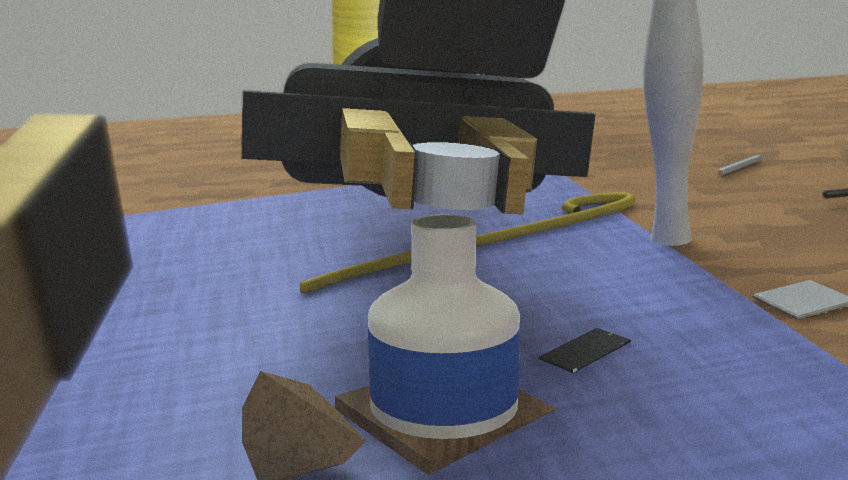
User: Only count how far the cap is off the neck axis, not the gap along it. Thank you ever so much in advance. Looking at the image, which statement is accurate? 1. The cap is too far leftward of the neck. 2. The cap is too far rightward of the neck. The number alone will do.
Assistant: 2
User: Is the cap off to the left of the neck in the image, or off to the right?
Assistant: It's off to the right.
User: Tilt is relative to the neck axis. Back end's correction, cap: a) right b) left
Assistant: b
